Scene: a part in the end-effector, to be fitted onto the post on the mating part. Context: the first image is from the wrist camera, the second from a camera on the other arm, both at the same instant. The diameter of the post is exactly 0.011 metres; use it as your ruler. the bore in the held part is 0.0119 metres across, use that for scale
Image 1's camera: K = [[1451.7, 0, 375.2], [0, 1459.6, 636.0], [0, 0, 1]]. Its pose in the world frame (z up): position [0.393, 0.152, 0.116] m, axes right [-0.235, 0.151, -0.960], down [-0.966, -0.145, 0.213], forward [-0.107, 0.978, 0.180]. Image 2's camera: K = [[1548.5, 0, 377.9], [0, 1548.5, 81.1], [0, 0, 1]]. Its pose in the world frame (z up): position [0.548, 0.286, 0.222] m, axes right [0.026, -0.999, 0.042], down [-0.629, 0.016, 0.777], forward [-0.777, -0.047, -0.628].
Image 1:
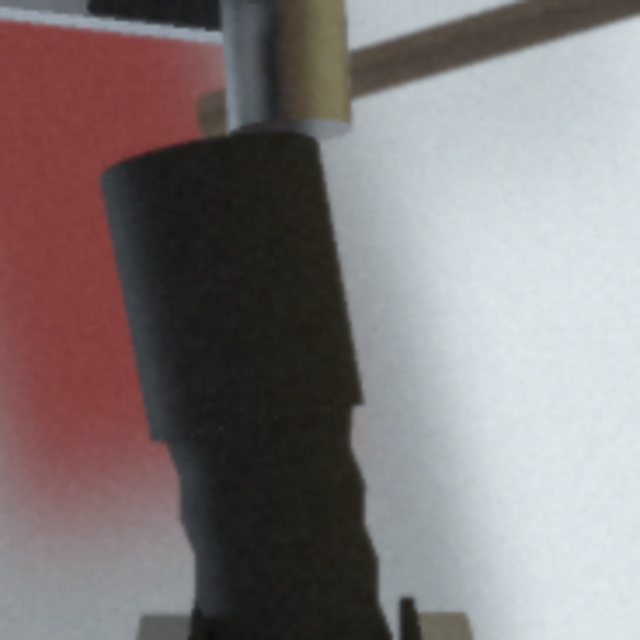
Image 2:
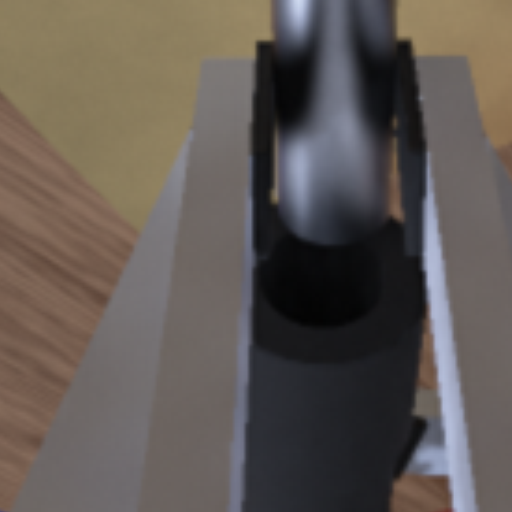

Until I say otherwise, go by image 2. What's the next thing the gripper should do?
Swing the part's tail end 7° toward the viewer, pivoting on its leading end. Move the part 1.1 mm to the right and 8.0 mm away from the viewer. Then push it straight on.
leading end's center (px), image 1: (209, 160)
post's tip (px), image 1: (291, 132)
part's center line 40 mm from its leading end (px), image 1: (290, 595)
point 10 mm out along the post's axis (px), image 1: (298, 248)
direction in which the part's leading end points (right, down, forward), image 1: [-0.18, -0.97, -0.14]
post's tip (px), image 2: (334, 203)
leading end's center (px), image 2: (322, 275)
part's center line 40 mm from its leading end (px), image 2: (315, 483)
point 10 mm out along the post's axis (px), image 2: (334, 273)
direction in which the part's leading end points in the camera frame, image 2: [0.05, -0.68, -0.73]
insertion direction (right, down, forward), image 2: [0.02, -0.76, -0.65]
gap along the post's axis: 1.5 mm
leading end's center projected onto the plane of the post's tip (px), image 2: (322, 264)
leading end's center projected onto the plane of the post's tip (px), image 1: (208, 142)
